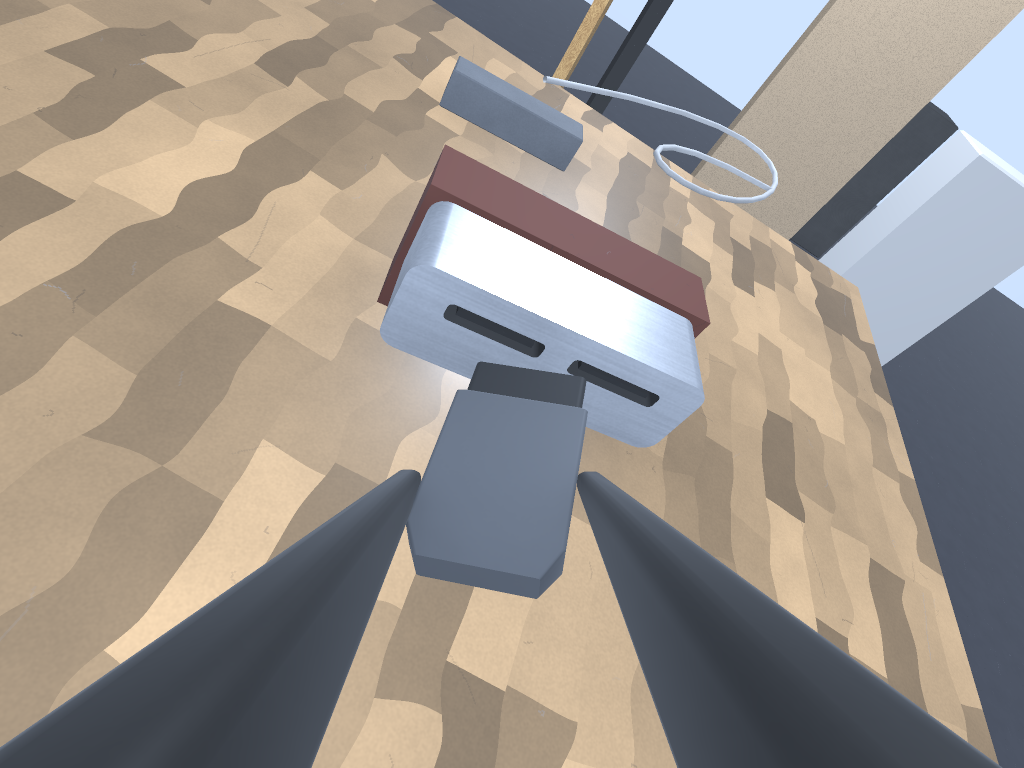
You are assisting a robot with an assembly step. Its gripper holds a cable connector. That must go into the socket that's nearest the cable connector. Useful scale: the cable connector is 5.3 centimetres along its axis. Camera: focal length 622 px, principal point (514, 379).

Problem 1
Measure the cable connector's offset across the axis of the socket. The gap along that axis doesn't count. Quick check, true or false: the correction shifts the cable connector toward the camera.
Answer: True
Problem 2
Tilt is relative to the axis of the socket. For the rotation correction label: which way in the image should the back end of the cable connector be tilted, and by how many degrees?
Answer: Right, 7°
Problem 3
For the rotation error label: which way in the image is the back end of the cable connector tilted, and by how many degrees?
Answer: Left, 7°
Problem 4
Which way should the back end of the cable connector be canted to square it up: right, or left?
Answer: It should be canted right.
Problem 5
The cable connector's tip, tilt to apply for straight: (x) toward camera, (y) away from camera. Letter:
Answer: x
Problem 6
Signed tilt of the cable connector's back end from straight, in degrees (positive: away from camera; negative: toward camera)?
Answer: -3°
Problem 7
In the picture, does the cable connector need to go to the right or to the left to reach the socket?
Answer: It needs to go to the left.
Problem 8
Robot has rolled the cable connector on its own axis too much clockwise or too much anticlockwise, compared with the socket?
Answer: anticlockwise
